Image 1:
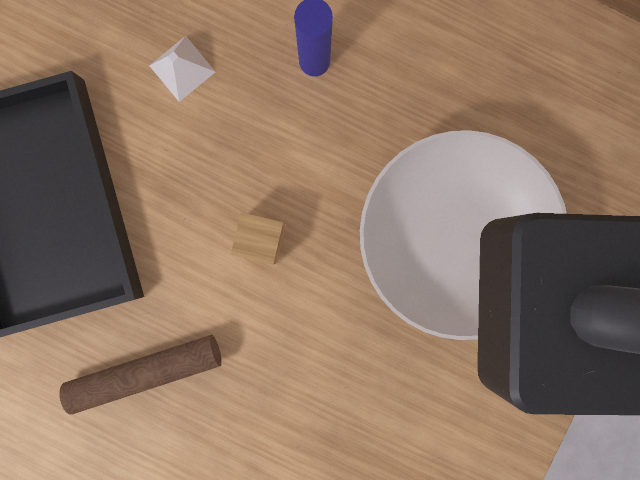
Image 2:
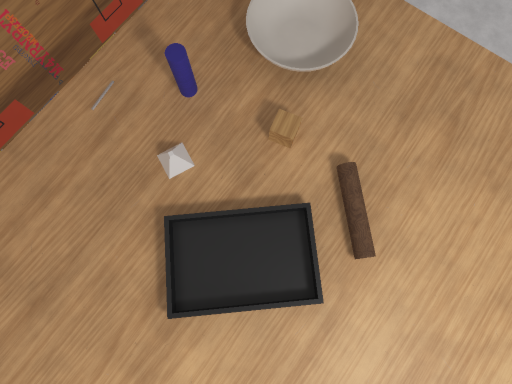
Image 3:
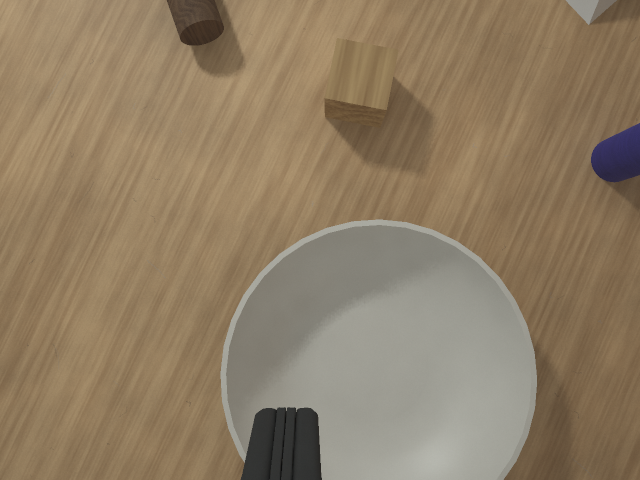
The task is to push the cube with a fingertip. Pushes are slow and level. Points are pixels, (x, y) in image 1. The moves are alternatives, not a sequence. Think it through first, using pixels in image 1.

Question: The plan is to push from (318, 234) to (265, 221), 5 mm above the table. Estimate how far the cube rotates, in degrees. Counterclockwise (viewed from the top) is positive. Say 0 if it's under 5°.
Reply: Center of mass: (259, 238)
Looking along the push, its line passes 15 mm right of the center of mass.
Pushing on the right turns it counterclockwise.
Answer: 32

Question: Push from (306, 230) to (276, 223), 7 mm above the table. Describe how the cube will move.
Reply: Center of mass: (259, 238)
Looking along the push, its line passes 16 mm right of the center of mass.
Pushing on the right turns it counterclockwise.
Answer: It slides, and turns counterclockwise by about 15° (seen from above).

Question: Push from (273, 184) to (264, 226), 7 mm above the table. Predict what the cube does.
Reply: Center of mass: (259, 238)
The line of the push goes through the center of mass.
That leaves almost no lever to turn it.
Answer: It slides along with almost no turn.
